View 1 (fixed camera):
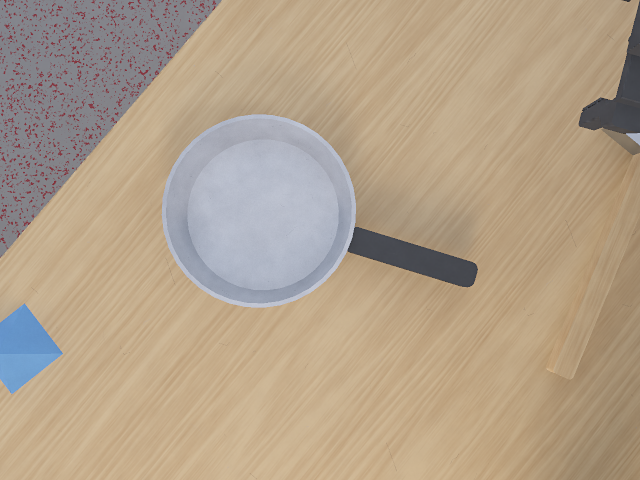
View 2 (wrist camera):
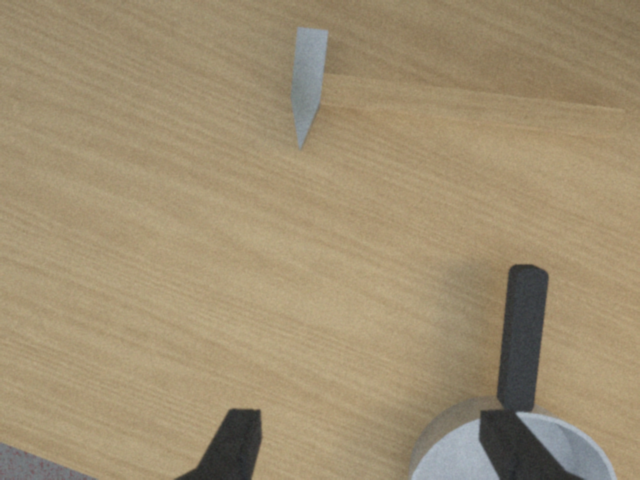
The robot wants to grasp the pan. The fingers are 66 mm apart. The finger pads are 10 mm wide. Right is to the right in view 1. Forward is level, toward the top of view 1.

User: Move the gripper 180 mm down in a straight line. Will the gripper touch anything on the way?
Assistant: No
